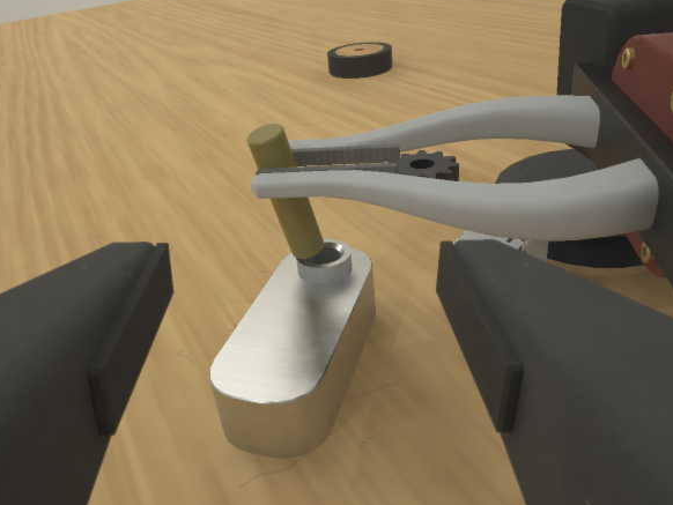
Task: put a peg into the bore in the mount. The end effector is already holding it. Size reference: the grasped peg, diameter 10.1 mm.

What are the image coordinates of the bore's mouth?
(323, 252)
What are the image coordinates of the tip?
(308, 248)
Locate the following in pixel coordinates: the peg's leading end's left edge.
(293, 252)
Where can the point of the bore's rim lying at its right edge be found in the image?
(340, 250)
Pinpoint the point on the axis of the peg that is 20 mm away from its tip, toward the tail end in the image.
(287, 193)
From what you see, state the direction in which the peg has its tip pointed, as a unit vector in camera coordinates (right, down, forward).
[0.29, 0.76, 0.59]
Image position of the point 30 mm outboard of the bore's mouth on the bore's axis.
(311, 157)
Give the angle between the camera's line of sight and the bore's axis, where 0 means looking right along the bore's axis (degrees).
59
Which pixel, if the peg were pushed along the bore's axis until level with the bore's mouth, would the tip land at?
(308, 252)
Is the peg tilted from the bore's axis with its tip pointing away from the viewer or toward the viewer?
Away
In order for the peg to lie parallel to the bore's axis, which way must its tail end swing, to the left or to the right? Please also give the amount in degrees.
10° right
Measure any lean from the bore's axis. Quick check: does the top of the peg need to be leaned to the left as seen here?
No.
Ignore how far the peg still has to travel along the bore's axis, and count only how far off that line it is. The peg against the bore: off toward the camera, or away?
away
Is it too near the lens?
No
